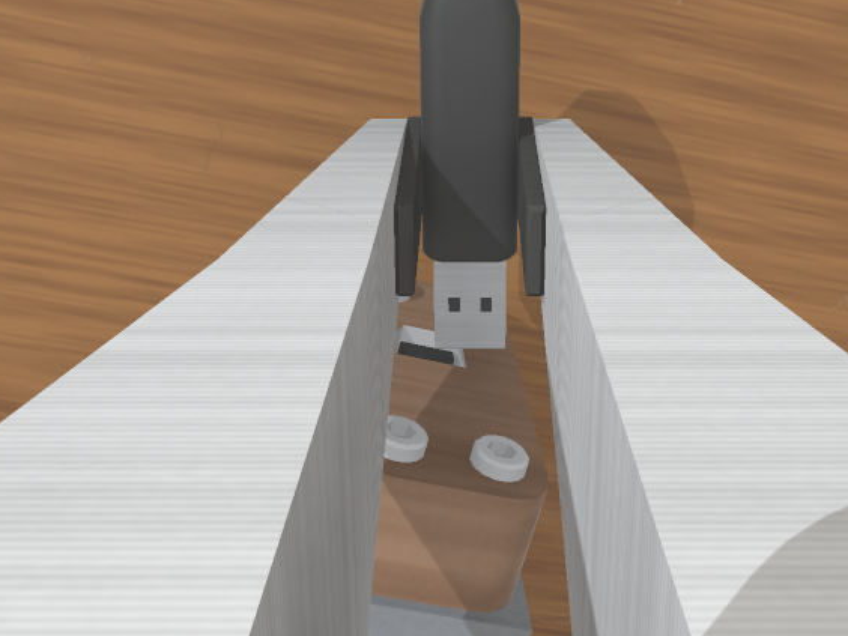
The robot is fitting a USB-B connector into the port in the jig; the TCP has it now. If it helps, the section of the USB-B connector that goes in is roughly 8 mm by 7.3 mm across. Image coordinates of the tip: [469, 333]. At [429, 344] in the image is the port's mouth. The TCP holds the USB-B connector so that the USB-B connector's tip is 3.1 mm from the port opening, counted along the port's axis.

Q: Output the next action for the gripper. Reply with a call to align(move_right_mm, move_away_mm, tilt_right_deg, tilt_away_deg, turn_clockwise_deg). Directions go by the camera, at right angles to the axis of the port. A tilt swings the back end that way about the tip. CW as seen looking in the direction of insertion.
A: align(-4.2, 0.6, 15, 5, -5)
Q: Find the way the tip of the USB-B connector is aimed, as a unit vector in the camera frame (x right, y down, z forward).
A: [0.00, 0.95, 0.32]
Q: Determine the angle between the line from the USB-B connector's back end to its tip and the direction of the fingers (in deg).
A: 90 deg
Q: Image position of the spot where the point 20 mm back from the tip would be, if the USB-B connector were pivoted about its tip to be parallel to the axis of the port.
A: [517, 175]
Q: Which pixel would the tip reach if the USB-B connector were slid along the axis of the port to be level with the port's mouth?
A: [462, 357]
